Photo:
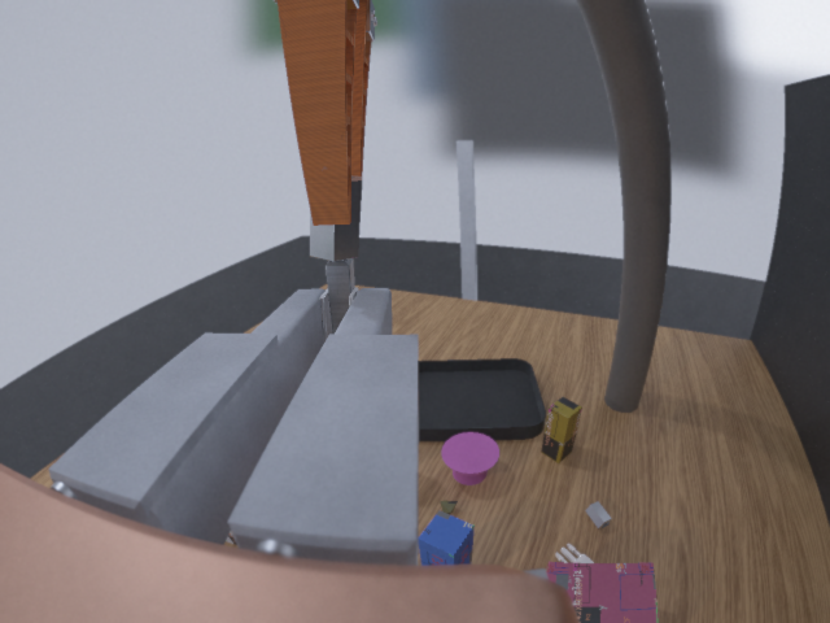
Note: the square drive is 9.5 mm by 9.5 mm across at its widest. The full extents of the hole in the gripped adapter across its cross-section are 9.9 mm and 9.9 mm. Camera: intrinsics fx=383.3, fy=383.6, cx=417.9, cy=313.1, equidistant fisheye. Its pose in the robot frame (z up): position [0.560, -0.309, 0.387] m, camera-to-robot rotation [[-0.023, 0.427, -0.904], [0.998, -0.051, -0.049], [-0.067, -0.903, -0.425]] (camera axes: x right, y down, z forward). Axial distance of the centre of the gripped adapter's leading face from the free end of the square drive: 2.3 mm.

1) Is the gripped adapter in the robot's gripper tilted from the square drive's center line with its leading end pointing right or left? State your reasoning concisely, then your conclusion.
Leading end at (334, 252)
10 mm back along its center line: (335, 227)
If it were straight, that would be at (332, 227)
The difference has a component of 2.5 px right
At about 2.61 px/mm, that's 2.5 / 2.61 = 1.0 mm
Its tail end leans asin(1.0 / 10) = 6° that way, so its leading end points left
Answer: Left
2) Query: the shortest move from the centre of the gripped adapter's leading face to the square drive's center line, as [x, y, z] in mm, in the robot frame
[0.0, 1.6, -0.1]
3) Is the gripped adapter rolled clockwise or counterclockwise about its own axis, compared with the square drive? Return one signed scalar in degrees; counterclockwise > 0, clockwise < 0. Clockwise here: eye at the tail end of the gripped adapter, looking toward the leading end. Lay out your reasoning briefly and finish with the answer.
Across its leading end, its midline runs from (313, 247) to (356, 257)
Matched to the square drive, that would run from (310, 250) to (359, 254)
So it's rolled about 20° clockwise
Answer: -20
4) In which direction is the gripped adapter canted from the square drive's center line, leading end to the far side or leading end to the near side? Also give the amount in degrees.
Far side, 3°
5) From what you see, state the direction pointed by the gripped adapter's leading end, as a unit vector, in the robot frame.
[-0.04, -0.17, -0.99]
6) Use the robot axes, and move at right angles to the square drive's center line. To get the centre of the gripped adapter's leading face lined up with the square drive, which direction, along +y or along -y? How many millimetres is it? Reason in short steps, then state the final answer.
Move right ≈ 1.6 mm, along [-0.24, 0.97, -0.06]
Move to the far side ≈ -0.4 mm, along [-0.97, -0.24, 0.02]
y: 1.6 × 0.97 + -0.4 × -0.24 = 1.6 mm
Answer: +y, 1.6 mm
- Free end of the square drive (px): (339, 257)
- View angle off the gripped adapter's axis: 71°
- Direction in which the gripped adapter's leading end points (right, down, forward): [-0.10, 0.88, 0.46]
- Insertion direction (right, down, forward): [0.01, 0.90, 0.43]
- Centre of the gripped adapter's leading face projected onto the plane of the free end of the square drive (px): (335, 257)
